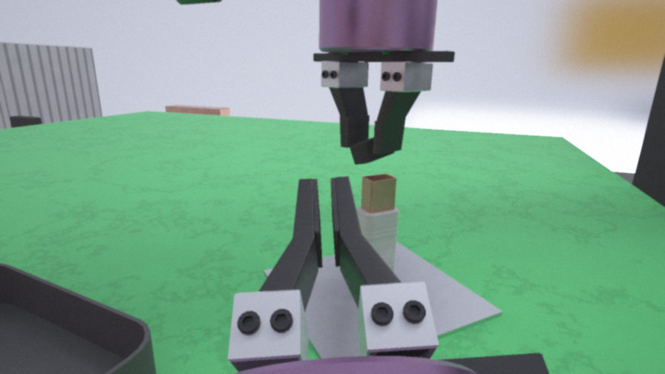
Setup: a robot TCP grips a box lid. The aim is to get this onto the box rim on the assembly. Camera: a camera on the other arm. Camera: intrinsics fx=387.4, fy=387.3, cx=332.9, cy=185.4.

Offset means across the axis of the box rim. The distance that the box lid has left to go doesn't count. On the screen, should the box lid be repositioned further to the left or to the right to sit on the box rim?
It should be repositioned further to the right.
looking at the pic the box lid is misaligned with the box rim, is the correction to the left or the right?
to the right
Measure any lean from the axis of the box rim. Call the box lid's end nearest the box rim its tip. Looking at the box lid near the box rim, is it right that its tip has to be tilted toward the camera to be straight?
No
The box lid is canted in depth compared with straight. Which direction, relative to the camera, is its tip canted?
Toward the camera
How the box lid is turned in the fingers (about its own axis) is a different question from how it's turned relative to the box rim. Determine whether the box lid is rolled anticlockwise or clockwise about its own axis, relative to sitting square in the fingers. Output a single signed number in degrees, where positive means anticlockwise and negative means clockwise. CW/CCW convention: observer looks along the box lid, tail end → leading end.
-15
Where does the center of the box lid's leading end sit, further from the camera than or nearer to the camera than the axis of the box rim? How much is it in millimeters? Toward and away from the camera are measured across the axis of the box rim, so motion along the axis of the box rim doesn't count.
Hard to tell from this view: somewhere between 7 mm nearer and 5 mm further. I'd look again from closer, or from another side.
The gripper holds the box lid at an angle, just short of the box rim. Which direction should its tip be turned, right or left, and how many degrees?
Left, 19 degrees
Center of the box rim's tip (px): [379, 177]
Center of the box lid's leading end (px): [374, 158]
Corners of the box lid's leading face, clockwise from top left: [352, 165], [381, 154], [397, 152], [366, 163]
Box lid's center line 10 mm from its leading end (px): [370, 145]
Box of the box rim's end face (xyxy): [361, 173, 397, 181]
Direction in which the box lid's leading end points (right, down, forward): [0.29, 0.94, 0.16]
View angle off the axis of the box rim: 75°
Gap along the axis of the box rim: 14 mm
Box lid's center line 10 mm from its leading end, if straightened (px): [375, 144]
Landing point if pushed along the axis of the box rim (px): [373, 178]
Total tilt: 19°
